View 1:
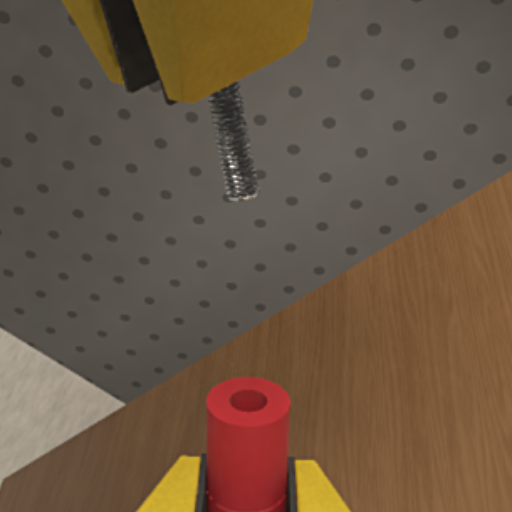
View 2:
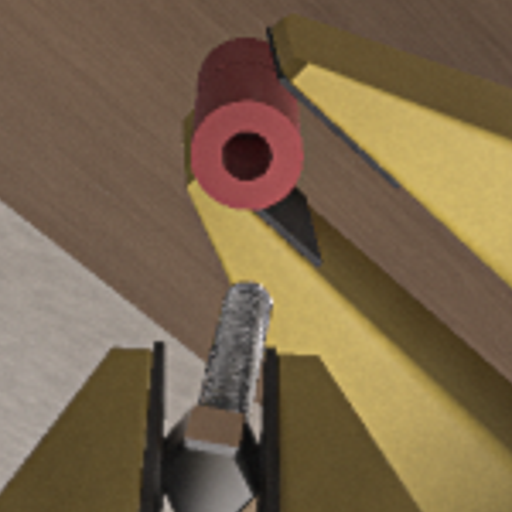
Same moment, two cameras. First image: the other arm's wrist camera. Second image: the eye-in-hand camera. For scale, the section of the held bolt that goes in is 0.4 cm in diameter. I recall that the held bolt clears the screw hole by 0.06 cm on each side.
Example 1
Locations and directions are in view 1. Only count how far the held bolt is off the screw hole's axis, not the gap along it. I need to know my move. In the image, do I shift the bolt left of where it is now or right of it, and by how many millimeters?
Right of it, 1.1 mm
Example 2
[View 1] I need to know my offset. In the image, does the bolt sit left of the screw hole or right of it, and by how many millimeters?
Left of it, 1.1 mm
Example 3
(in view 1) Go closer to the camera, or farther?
Farther.
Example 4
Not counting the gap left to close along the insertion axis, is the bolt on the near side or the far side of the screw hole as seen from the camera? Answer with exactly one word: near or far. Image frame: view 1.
near
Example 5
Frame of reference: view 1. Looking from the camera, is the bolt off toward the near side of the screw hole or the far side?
Near side
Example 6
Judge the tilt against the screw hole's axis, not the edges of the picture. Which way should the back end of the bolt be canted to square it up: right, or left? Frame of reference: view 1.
It should be canted right.
